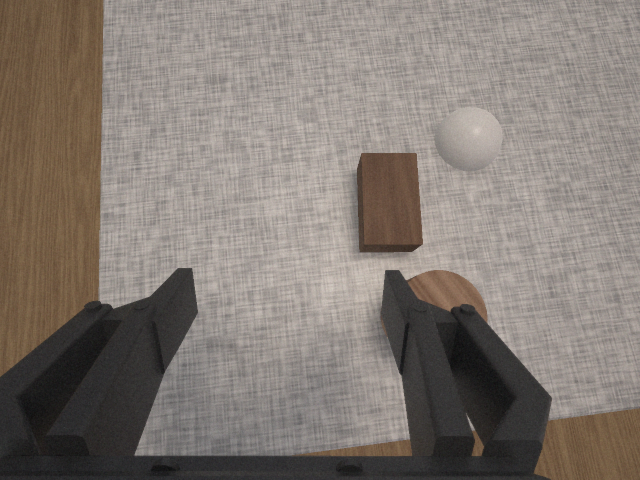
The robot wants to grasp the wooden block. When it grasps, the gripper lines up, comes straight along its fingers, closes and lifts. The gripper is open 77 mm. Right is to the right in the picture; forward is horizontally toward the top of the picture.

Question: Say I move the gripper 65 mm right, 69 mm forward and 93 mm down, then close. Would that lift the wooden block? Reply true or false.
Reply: true

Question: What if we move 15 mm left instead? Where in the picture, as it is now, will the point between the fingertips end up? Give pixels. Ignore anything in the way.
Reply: [252, 291]

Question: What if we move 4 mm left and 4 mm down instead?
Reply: [280, 292]

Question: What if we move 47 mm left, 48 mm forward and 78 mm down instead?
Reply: [226, 226]

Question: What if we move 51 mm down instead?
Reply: [295, 299]
